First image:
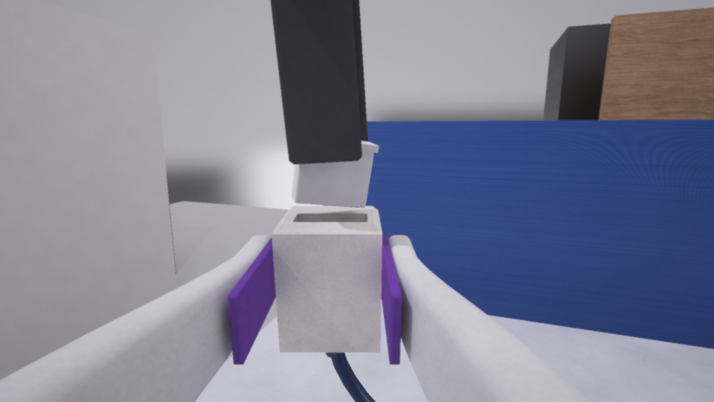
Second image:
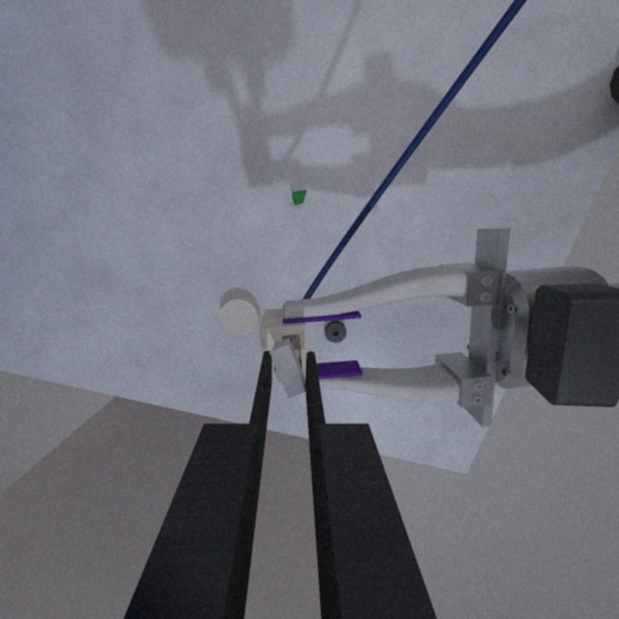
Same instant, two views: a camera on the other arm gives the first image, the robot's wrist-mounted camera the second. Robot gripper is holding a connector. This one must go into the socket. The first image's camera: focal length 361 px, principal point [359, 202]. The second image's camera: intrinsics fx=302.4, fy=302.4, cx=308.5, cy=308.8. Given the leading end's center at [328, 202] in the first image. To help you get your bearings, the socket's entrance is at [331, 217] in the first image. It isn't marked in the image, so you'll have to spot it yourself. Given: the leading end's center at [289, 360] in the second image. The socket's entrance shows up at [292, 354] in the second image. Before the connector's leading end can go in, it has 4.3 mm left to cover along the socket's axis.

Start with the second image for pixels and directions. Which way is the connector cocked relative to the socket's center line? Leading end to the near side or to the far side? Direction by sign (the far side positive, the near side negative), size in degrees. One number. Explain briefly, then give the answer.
If it were straight, the connector would be seen about 24° from end-on
It's seen about 15° from end-on
Its back end leans 24 - 15 = 9° to the near side, so its leading end points to the far side
Answer: 9

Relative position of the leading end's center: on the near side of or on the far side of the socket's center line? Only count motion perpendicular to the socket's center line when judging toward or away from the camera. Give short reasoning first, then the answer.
The second image: leading end at [289, 360], socket at [292, 354]
The first image: leading end at [328, 202], socket at [331, 217]
Let g be the gap along the axis, d the offset away from the second image's camera, and s the offset to the right in the second image
s ≈ -1.7 mm
In the second image it looks 2.7 mm out along the axis: 0.39 g + 0.92 d + 0.01 s = 2.7
In the first image it looks 4.7 mm out along the axis: 0.96 g + 0.04 d - 0.29 s = 4.7
Solving: g = 4.3 mm, d = 1.1 mm
Answer: far side

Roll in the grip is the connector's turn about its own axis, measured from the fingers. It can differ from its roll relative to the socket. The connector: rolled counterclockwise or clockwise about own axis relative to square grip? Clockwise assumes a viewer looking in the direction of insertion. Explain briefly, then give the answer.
Across its leading end, its midline runs from [281, 363] to [297, 357]
Square in the fingers, that would run from [280, 360] to [297, 360]
So it's rolled about 23° counterclockwise
Answer: counterclockwise

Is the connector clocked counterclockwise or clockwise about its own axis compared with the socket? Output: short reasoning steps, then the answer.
Across its leading end, its midline runs from [281, 363] to [297, 357]
Matched to the socket, that would run from [280, 361] to [297, 359]
So it's rolled about 17° counterclockwise
Answer: counterclockwise
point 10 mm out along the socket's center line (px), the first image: [330, 184]
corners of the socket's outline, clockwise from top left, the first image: [297, 213], [367, 213], [368, 222], [292, 222]
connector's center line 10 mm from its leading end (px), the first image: [332, 168]
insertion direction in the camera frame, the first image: [0.00, 0.97, 0.26]
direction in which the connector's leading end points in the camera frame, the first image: [-0.15, 0.96, 0.25]
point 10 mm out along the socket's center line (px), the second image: [292, 362]
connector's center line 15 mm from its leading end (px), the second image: [288, 369]
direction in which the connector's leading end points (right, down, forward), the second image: [-0.05, -0.10, 0.99]
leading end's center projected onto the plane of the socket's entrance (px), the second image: [289, 356]
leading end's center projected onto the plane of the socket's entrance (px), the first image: [328, 215]

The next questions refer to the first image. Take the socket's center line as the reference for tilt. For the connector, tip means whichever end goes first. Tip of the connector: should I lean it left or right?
Right.

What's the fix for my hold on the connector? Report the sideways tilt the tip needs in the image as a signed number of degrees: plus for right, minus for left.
9°
